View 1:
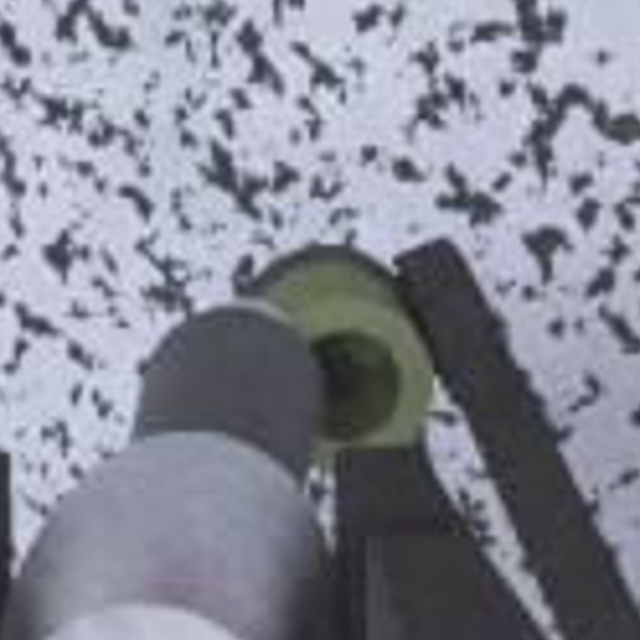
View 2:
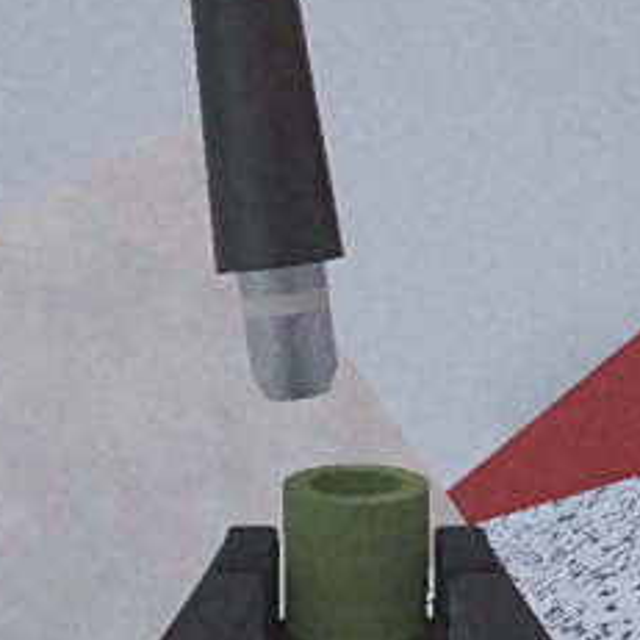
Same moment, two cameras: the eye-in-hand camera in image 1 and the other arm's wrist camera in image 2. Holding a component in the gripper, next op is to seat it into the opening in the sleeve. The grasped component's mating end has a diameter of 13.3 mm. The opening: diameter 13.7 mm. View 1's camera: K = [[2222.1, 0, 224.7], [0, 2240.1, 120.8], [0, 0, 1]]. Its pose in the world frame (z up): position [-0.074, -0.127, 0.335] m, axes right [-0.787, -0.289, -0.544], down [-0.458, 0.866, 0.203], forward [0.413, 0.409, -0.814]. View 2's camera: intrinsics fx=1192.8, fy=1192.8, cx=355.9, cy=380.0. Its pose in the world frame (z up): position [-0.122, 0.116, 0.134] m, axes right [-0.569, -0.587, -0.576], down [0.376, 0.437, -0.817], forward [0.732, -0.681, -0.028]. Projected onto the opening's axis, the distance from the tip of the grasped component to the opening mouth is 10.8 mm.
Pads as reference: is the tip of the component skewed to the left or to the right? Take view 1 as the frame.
right

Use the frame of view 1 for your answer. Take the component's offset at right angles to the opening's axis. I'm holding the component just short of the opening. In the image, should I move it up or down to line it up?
down

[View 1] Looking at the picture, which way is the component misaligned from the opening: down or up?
Up

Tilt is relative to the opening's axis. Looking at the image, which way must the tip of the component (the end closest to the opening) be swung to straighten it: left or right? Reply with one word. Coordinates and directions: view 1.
left

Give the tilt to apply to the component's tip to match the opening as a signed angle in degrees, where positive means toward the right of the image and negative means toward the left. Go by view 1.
-7.1°

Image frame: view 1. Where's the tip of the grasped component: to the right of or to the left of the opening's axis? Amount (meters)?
left, 0.0125 m
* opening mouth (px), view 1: (344, 386)
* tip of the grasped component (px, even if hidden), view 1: (245, 347)
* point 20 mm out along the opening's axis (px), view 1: (363, 432)
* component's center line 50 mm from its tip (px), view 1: (209, 490)
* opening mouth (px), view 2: (356, 482)
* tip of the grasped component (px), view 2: (297, 394)
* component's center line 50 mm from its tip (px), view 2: (252, 59)
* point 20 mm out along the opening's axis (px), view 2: (356, 346)
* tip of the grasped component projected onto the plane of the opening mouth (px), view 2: (298, 462)
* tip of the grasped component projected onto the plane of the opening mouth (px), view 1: (240, 325)
